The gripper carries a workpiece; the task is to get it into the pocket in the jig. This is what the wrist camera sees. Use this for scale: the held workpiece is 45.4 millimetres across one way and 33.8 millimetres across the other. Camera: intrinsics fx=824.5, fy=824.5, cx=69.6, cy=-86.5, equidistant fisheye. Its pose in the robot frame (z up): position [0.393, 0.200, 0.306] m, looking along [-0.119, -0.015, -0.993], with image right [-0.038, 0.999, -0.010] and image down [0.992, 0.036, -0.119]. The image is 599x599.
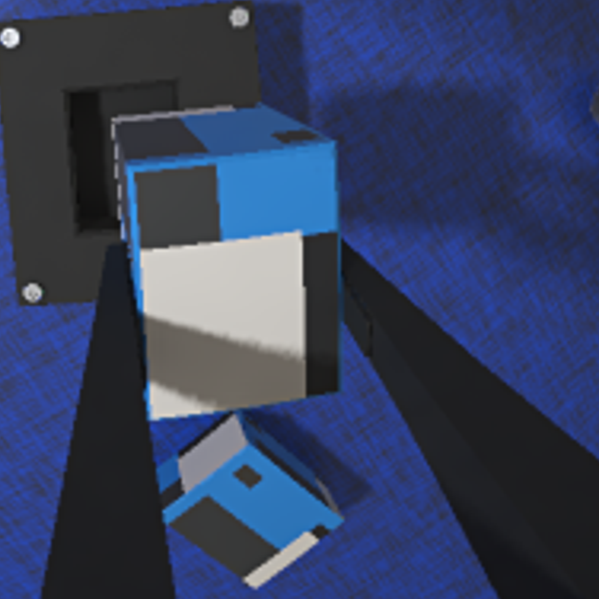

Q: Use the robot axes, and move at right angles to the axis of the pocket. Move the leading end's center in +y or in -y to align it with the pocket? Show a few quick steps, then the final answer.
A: Move right ≈ -10.1 mm, along [-0.04, 1.00, 0.00]
Move down in the image ≈ 3.0 mm, along [1.00, 0.04, 0.00]
y: -10.1 × 1.0 + 3.0 × 0.04 = -10.0 mm
So: -y
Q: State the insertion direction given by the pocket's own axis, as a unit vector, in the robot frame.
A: [0.00, 0.00, -1.00]
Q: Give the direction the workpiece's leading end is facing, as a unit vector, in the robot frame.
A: [-0.01, 0.00, -1.00]
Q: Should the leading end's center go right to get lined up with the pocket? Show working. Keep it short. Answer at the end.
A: Leading end at [193, 206], pocket at [128, 159]
Gap along the axis ≈ 79.6 mm
Pushed straight in, it lands at [159, 149]
Its miss has a component of 31.2 px right
Scale that way ≈ 3.08 px/mm
Offset = 31.2 / 3.08 = 10.1 mm
So: no
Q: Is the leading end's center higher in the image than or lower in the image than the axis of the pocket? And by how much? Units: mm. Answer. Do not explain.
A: higher, 3.0 mm
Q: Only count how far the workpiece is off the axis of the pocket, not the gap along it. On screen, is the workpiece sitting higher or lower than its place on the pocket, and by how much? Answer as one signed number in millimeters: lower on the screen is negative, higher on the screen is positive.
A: +3.0 mm
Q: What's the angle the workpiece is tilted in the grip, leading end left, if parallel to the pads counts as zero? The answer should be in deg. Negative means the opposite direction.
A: 0
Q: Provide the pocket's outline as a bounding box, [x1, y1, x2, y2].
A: [67, 83, 187, 233]
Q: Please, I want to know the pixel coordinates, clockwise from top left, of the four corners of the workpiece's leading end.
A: [116, 120], [255, 106], [265, 284], [130, 300]
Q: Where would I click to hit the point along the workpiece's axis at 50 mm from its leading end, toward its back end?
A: [232, 273]
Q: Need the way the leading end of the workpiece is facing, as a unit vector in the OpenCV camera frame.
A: [0.01, 0.11, 0.99]
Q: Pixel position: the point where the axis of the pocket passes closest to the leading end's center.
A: [148, 219]
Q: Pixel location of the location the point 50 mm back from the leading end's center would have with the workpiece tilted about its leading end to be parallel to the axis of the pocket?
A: [232, 271]
